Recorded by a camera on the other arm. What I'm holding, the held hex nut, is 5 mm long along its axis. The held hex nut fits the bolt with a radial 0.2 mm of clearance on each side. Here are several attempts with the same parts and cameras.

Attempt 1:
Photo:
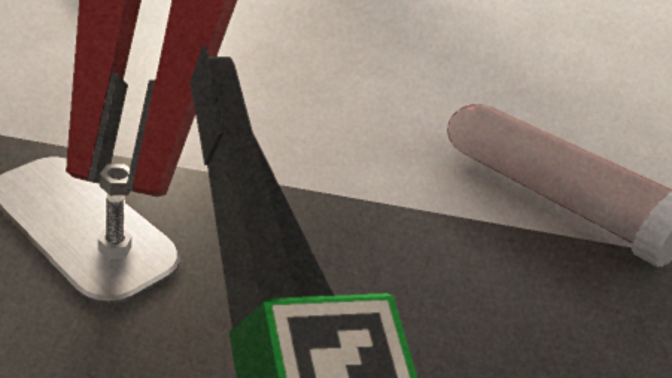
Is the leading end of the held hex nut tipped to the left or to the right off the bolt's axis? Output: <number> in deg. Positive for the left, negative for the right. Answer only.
2
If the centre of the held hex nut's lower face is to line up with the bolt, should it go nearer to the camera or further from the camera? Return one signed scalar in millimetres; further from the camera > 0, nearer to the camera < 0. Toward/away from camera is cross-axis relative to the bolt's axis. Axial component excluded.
-1.1
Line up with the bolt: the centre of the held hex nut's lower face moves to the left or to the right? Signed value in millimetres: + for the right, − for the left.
-0.4
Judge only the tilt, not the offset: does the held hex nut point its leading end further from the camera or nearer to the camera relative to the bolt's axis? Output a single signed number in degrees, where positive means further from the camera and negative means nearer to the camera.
0
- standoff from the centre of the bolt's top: 3.1 mm

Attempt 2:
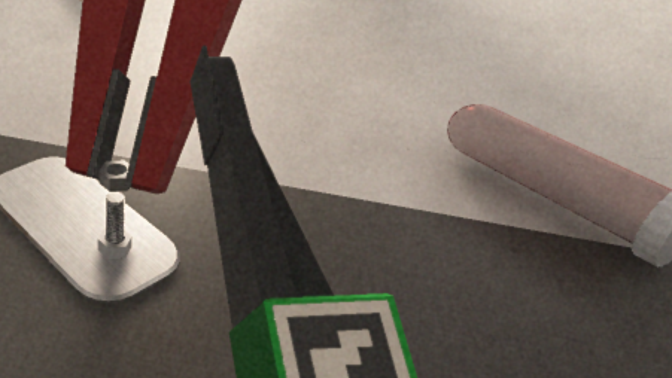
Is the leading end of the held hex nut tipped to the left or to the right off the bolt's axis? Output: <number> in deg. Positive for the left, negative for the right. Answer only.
-3
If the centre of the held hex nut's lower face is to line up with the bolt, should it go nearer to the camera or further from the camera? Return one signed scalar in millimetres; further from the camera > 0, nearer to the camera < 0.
-1.1
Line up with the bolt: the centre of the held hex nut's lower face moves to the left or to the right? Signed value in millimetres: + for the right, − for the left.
-0.4
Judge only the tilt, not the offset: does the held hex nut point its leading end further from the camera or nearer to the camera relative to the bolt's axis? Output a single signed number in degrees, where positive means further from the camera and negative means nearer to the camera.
-2
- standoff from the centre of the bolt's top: 4.5 mm

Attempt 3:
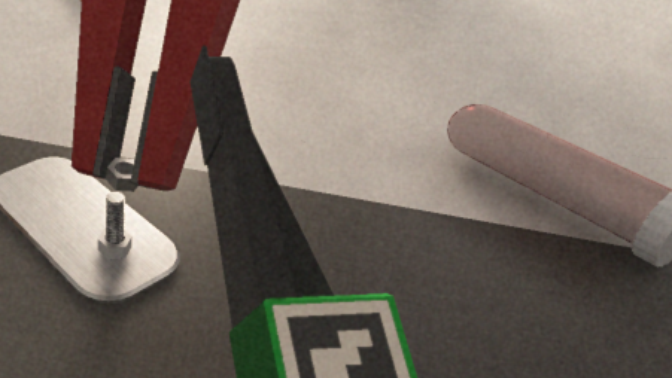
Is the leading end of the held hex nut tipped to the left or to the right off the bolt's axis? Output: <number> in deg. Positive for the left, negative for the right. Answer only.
7
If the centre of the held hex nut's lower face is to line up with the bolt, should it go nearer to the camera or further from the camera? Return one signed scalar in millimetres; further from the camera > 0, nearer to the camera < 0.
0.9
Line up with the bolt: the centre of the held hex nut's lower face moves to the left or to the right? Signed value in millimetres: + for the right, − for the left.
-2.3
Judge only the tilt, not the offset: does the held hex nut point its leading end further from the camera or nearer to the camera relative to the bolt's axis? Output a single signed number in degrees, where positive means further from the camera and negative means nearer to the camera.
3
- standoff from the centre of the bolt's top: 6.7 mm

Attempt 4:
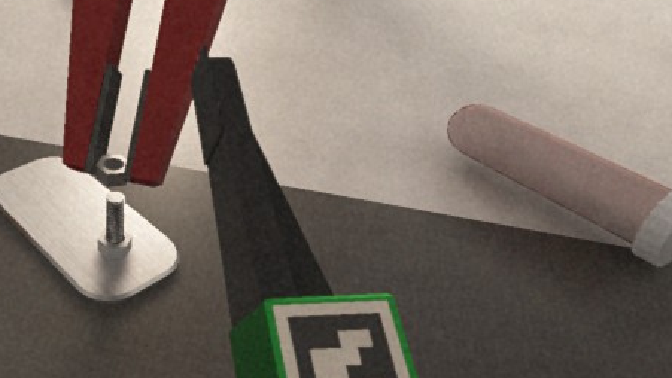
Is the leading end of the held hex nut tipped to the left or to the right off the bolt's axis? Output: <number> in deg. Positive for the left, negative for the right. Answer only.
0
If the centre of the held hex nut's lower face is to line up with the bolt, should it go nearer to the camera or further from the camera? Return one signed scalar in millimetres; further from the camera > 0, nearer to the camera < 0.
-1.9
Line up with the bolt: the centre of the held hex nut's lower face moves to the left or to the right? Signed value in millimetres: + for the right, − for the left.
0.7
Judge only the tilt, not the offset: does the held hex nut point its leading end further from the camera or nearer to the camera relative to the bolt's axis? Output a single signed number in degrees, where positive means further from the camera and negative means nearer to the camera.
0
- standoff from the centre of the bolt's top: 6.1 mm

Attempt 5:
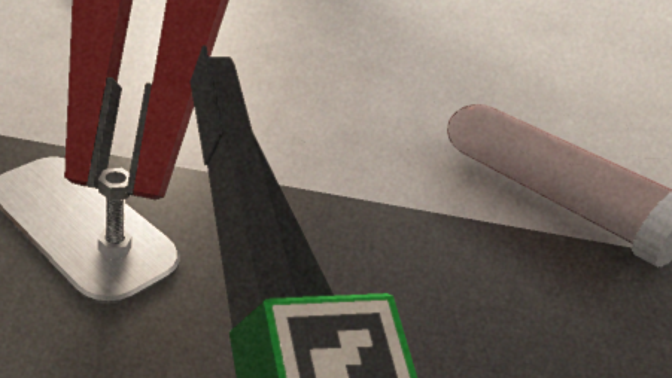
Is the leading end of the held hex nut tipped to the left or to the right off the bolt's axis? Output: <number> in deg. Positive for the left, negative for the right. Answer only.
0
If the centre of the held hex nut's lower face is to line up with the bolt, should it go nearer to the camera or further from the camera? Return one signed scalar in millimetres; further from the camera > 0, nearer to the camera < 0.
0.0
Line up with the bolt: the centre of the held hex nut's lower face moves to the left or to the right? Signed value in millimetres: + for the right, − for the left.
0.0
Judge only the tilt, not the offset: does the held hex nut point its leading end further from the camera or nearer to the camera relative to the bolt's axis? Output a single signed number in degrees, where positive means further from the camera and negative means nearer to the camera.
0
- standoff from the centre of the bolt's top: 2.3 mm
